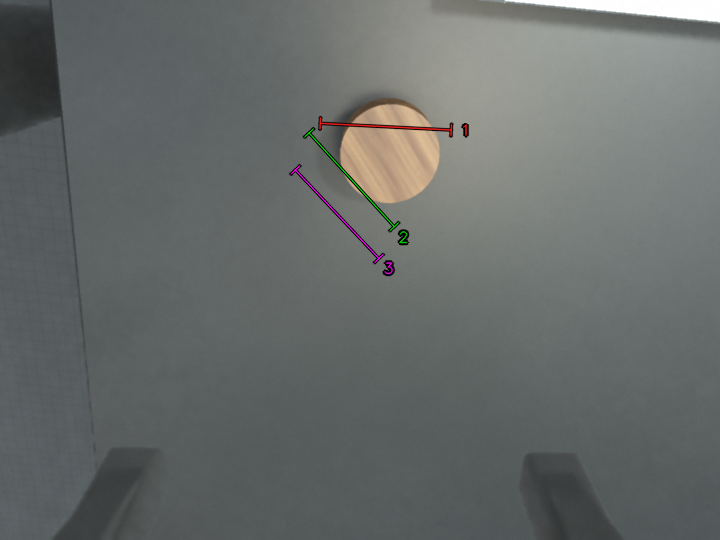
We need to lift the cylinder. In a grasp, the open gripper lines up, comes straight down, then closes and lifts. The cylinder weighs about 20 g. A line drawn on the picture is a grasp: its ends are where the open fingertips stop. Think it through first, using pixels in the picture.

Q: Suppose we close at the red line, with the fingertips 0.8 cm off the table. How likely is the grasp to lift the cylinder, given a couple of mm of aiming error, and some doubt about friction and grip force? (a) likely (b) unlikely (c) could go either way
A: Open fingertips: (320, 123) and (451, 130)
Way in: clear.
The fingers overlap it by 1.3 cm from their tips.
Width at the pads: 4.2 cm
Once gripped, the pads press on it about 20° from head-on.
Weight: about 20 g
Center of mass: (388, 150), 1.1 cm horizontally from the middle of where it's gripped
The pads can hold that.
Answer: a
